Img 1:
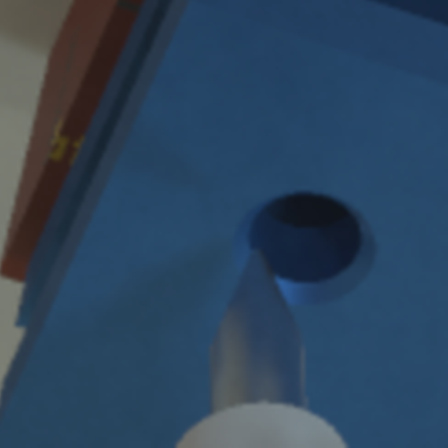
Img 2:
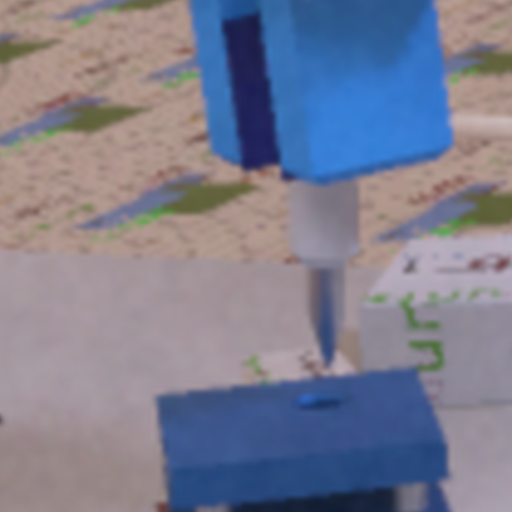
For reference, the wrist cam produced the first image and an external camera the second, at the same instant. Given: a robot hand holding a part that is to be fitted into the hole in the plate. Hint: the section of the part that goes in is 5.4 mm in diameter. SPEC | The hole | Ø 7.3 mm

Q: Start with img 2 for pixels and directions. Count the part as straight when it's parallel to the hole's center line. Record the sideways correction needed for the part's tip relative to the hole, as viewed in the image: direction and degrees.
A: Right, 4°
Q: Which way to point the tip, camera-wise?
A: Toward the camera.
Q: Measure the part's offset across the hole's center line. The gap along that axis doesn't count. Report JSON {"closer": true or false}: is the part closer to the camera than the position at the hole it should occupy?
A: {"closer": false}
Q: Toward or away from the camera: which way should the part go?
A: Toward the camera
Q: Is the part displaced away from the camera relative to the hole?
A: Yes
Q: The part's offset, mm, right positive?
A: 1.5 mm
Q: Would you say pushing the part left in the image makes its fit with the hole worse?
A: No
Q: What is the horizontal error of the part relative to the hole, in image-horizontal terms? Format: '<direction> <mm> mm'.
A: right 1.5 mm
